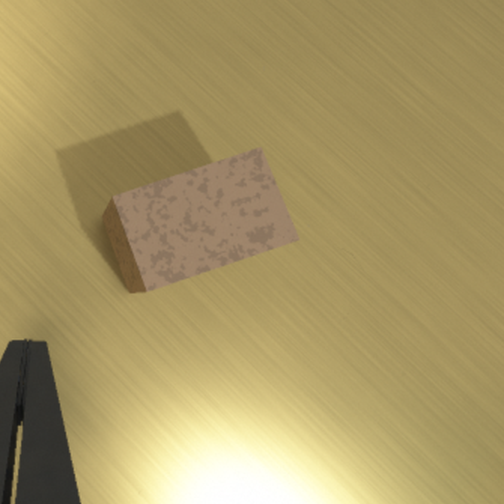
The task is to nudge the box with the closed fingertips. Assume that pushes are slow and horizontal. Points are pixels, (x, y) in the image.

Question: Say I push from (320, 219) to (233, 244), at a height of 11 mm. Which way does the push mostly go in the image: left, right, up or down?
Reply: left

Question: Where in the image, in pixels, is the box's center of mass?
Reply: (189, 226)

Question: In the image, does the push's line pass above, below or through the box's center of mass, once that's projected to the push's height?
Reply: Below it

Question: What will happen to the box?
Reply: It slides, and turns clockwise by about 20° (seen from above).
